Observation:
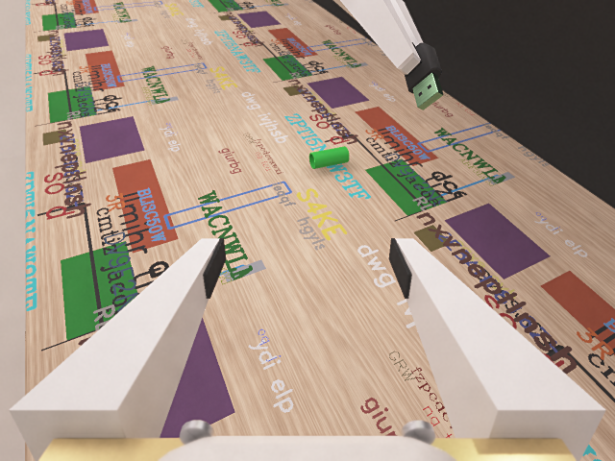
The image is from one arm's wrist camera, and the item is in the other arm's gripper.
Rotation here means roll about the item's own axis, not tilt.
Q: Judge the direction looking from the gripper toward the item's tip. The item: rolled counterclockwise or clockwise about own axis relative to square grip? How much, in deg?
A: clockwise, 7.4 degrees

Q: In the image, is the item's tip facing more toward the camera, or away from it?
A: toward

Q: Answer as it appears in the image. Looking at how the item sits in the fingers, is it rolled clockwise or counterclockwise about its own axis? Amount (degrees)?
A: counterclockwise, 7.4 degrees
